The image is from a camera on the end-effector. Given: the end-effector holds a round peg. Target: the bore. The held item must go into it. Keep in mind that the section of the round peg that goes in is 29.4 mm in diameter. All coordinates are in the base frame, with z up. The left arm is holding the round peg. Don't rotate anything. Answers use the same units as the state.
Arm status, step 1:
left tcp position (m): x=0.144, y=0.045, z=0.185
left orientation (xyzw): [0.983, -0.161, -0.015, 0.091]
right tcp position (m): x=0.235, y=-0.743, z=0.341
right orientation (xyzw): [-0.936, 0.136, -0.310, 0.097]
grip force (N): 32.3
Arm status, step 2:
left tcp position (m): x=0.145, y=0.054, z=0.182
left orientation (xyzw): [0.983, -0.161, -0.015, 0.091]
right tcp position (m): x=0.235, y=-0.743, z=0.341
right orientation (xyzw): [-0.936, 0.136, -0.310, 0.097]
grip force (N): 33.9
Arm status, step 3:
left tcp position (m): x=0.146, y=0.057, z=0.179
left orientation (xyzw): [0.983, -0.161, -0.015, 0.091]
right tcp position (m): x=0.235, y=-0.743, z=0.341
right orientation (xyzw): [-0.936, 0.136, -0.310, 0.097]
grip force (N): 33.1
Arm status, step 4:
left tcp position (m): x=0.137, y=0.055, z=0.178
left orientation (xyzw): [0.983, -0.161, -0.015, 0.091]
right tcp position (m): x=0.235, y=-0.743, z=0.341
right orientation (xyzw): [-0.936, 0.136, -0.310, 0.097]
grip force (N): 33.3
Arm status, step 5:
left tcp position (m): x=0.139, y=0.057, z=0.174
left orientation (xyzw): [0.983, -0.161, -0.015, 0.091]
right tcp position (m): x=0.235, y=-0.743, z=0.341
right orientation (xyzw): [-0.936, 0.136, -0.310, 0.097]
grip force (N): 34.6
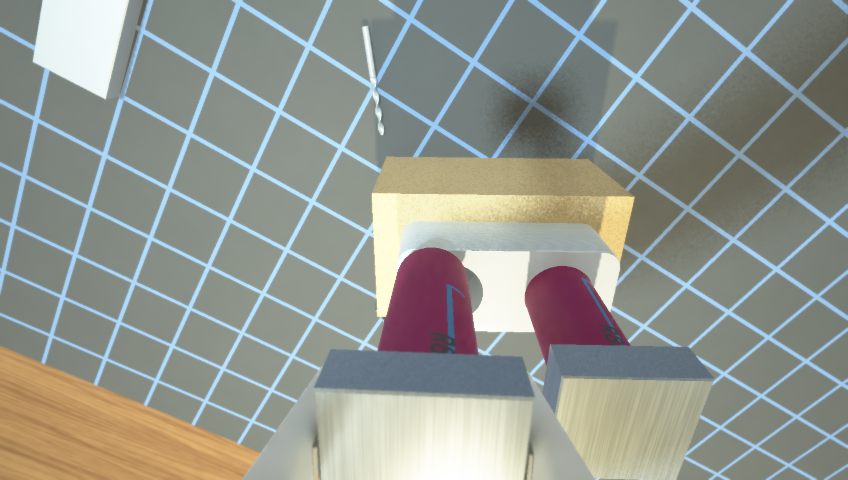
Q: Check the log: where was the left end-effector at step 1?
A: x=0.144, y=0.045, z=0.185
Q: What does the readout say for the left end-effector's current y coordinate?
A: 0.057
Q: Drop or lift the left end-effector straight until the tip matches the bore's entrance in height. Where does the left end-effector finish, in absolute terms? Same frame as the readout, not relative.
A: x=0.139, y=0.057, z=0.168
